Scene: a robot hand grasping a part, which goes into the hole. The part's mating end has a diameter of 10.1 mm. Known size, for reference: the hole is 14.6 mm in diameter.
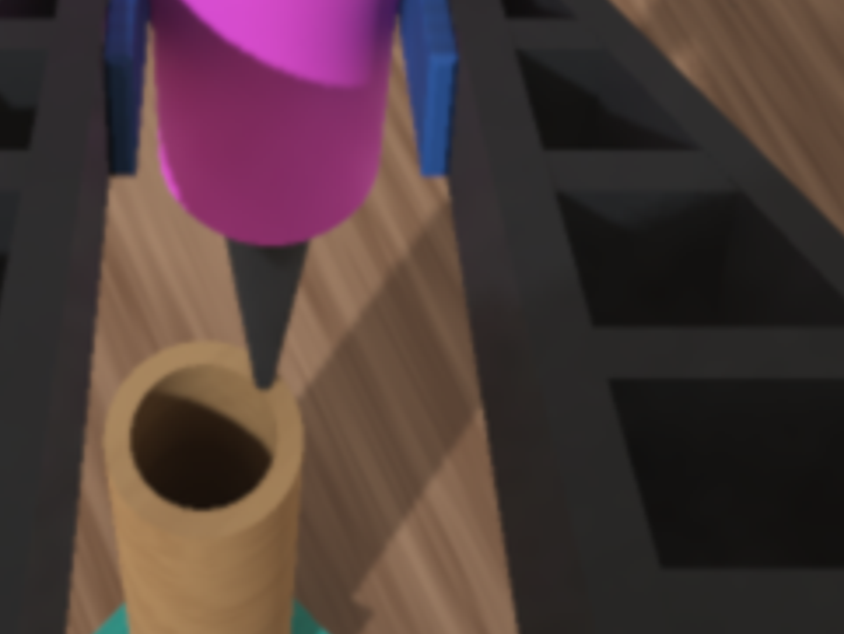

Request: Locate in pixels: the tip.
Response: [263, 381]
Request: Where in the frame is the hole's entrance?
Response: [203, 435]
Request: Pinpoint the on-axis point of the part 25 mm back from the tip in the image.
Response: [267, 254]
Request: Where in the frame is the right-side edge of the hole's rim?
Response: [277, 435]
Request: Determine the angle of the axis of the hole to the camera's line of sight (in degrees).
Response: 24
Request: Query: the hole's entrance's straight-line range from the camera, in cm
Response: 16.6 cm
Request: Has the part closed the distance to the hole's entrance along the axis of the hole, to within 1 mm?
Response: Yes
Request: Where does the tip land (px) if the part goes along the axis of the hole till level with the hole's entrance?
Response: [263, 382]
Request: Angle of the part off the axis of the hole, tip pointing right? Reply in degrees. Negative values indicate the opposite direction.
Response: 0
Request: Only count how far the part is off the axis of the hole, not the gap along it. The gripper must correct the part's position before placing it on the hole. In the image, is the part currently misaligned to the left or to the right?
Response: To the right
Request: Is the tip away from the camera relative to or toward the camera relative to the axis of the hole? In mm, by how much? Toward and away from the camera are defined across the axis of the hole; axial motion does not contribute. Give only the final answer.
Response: 5.4 mm away
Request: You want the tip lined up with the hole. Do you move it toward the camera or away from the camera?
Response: Toward
